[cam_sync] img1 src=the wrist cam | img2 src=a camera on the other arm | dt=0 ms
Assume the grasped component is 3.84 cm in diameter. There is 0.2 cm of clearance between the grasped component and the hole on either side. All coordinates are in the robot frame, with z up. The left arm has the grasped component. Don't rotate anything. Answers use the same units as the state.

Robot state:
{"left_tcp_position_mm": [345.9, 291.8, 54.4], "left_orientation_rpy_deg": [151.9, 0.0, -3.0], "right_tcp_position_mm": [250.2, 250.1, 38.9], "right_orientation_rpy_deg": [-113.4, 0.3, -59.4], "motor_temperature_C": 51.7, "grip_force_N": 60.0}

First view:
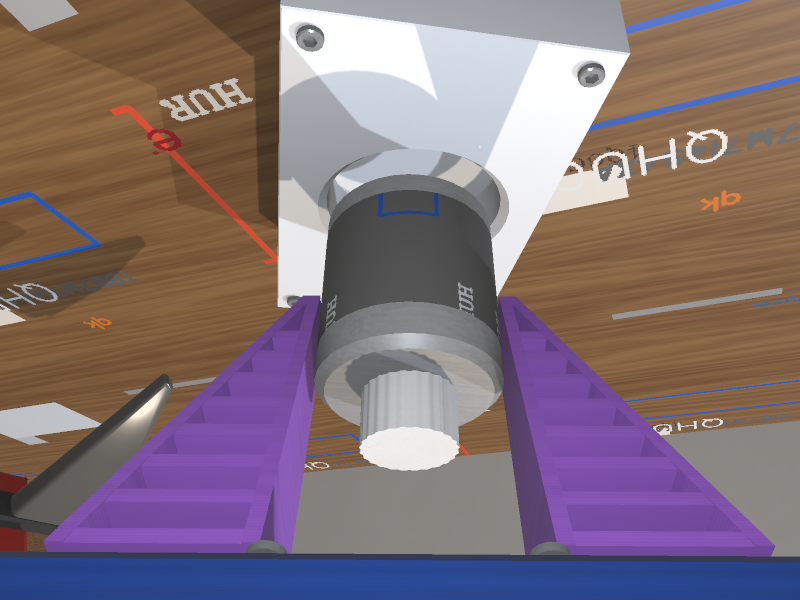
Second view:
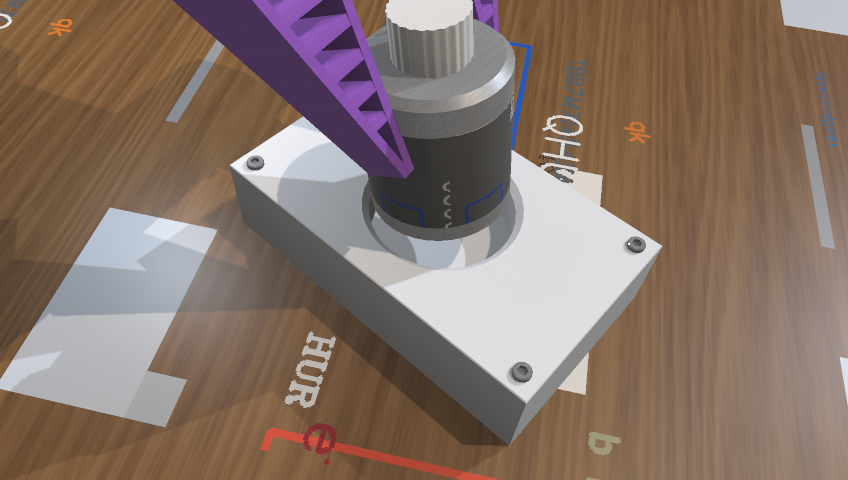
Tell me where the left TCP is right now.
[345.9, 291.8, 54.4]
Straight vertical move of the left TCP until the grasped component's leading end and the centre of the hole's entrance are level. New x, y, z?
[345.9, 291.8, 49.6]
